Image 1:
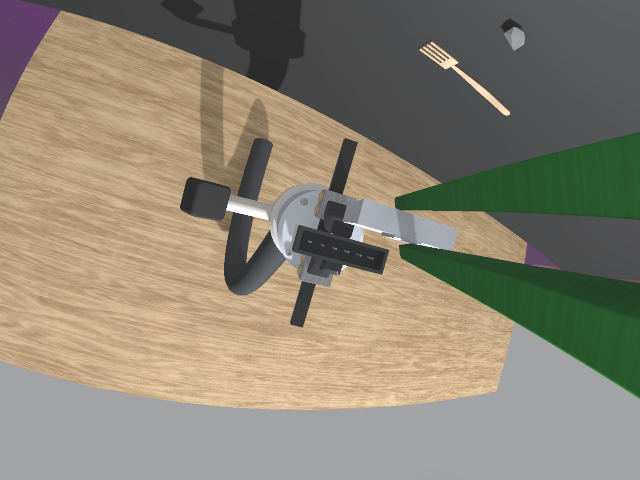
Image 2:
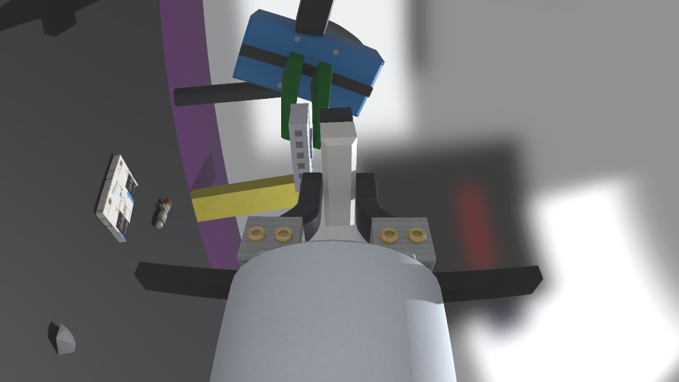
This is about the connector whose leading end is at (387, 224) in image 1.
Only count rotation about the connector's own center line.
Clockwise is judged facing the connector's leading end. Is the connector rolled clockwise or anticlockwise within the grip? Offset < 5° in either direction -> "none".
Anticlockwise
